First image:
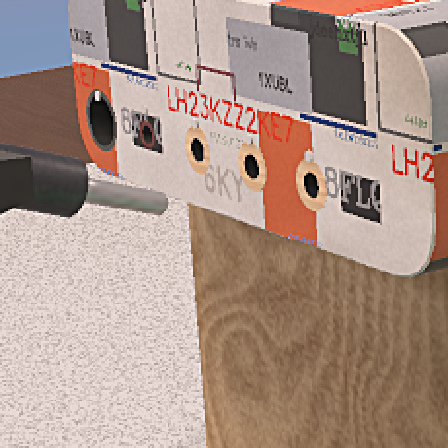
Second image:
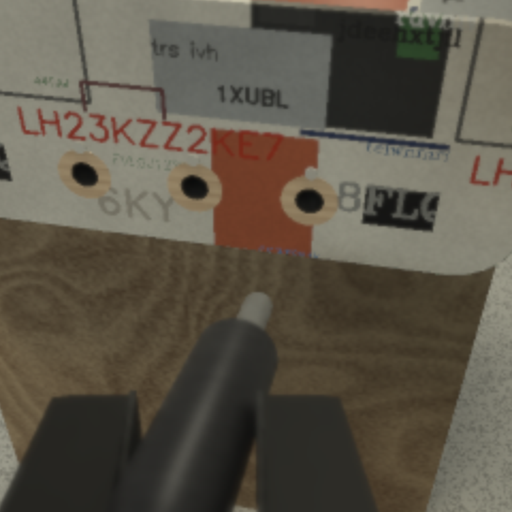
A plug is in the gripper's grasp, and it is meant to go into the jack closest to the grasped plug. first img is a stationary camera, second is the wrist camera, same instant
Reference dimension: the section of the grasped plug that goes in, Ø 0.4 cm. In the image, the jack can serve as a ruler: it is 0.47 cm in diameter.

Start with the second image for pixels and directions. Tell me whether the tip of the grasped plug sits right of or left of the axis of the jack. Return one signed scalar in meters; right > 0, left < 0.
-0.003
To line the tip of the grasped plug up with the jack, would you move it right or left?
Right
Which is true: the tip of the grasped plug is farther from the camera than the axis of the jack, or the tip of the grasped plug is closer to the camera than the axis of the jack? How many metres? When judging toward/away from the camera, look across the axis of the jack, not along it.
0.001 m closer
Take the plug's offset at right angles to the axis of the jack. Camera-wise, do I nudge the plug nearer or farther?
farther
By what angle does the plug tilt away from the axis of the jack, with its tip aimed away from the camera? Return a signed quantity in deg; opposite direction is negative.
21
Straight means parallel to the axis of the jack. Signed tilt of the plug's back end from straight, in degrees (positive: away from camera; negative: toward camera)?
-21°
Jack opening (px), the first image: (311, 185)
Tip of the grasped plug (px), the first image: (163, 204)
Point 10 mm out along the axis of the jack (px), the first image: (263, 196)
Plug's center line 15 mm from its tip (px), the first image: (87, 190)
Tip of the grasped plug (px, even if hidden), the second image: (258, 304)
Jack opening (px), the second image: (309, 201)
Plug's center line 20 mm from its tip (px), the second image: (233, 364)
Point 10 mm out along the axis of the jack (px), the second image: (299, 238)
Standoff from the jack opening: 0.028 m
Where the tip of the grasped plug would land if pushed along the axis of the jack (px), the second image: (292, 190)
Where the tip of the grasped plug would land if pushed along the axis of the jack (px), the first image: (301, 173)
